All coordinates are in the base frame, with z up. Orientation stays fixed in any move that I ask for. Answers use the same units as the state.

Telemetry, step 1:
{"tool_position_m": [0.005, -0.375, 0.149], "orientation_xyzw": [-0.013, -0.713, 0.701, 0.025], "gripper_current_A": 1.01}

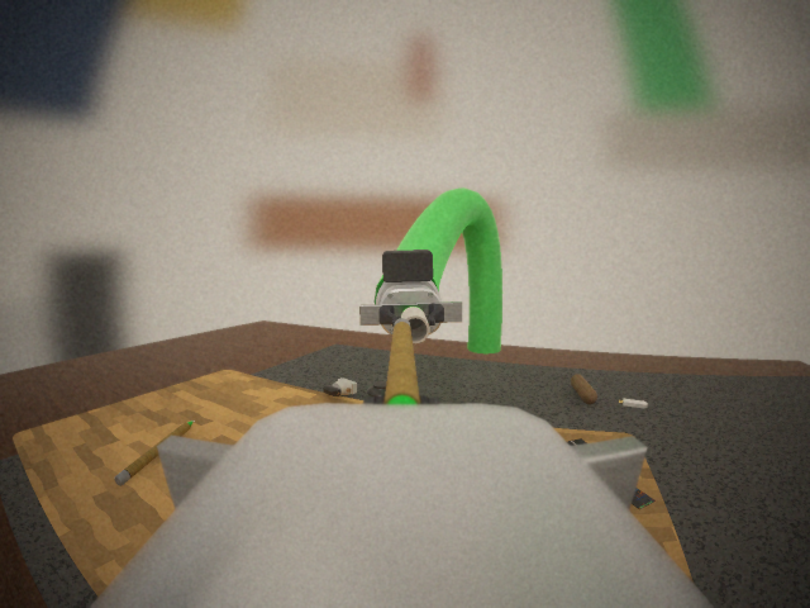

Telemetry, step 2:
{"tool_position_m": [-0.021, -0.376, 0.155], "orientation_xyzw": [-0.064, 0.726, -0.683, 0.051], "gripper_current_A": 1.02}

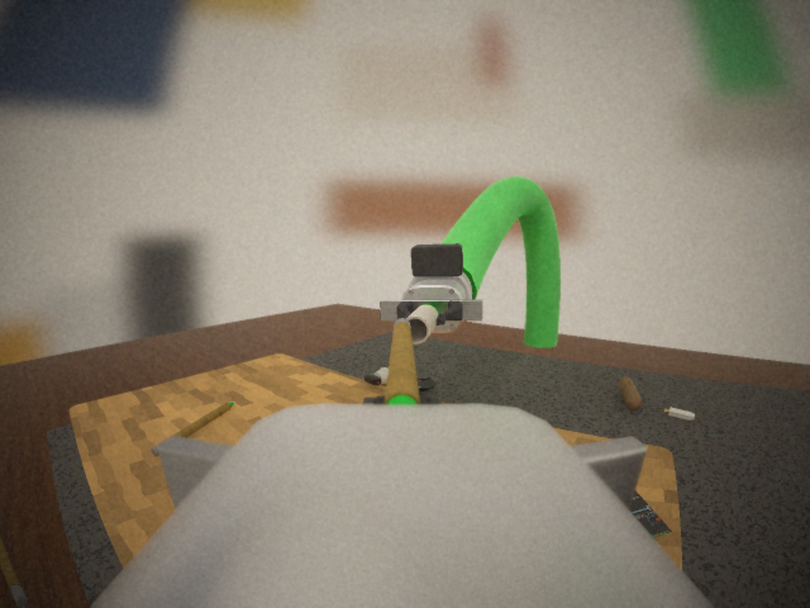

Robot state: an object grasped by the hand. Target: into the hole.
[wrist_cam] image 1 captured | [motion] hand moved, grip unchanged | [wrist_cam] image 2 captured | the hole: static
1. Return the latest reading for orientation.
[-0.064, 0.726, -0.683, 0.051]
